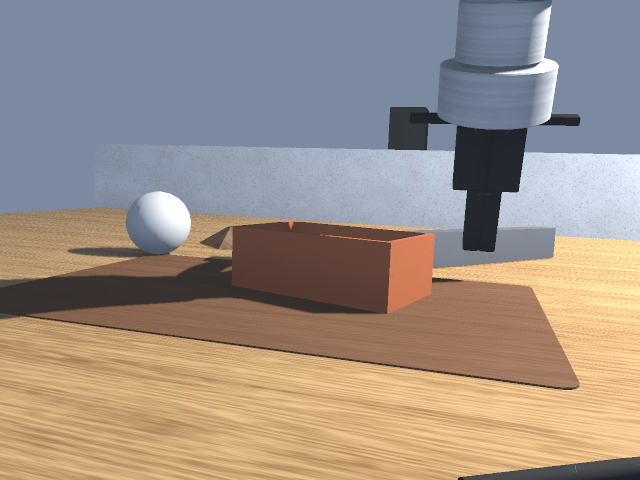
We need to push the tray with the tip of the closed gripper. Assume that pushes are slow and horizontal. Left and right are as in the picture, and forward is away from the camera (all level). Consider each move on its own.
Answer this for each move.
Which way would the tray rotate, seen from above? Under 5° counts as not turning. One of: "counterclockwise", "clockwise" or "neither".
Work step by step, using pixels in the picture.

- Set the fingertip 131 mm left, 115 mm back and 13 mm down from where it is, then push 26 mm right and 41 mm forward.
Center of mass: (331, 267)
Path: (305, 288) to (347, 276)
Looking along the push, its line passes 18 mm right of the center of mass.
Pushing on the right turns it counterclockwise.
Answer: counterclockwise

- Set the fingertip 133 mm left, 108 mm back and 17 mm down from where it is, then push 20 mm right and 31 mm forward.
Center of mass: (331, 267)
Path: (302, 293) to (334, 283)
Looking along the push, its line passes 13 mm right of the center of mass.
Pushing on the right turns it counterclockwise.
Answer: counterclockwise
